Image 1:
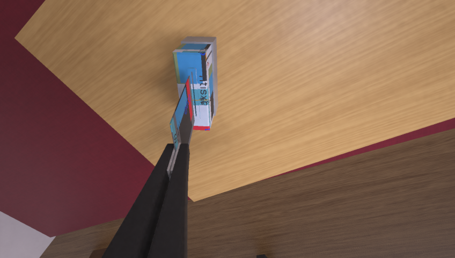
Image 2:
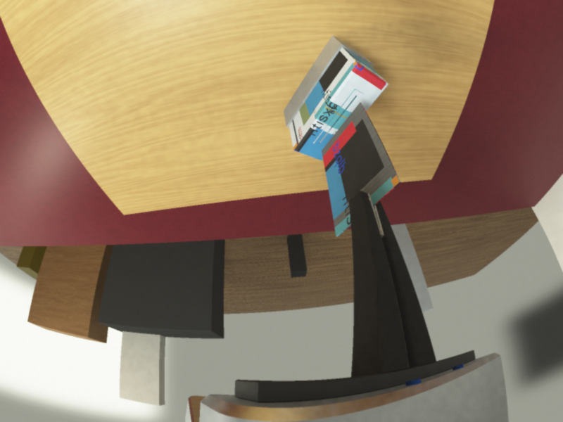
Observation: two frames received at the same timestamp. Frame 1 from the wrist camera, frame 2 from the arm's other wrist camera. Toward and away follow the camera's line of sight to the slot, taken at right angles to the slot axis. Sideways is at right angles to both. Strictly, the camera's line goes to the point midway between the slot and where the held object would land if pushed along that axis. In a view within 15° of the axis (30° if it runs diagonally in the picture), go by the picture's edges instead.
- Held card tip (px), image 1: (192, 99)
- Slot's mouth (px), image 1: (194, 95)
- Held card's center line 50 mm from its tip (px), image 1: (184, 126)
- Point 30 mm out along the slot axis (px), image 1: (187, 108)
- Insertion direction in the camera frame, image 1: [0.08, -0.58, 0.81]
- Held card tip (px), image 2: (340, 127)
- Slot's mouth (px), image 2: (337, 120)
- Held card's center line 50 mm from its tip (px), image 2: (353, 169)
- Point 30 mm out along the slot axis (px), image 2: (347, 142)
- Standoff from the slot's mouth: 10.2 mm
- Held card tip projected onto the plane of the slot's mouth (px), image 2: (337, 120)
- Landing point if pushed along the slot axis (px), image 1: (194, 95)
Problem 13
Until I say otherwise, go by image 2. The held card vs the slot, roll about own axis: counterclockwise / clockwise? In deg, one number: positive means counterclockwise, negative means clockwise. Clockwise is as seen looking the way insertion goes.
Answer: 0
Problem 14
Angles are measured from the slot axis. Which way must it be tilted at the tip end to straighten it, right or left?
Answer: left
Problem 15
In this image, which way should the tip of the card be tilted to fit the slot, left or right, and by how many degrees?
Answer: Left, 3 degrees
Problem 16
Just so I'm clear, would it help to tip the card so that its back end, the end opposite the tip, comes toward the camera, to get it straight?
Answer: No
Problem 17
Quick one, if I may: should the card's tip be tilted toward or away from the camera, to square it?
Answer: Toward
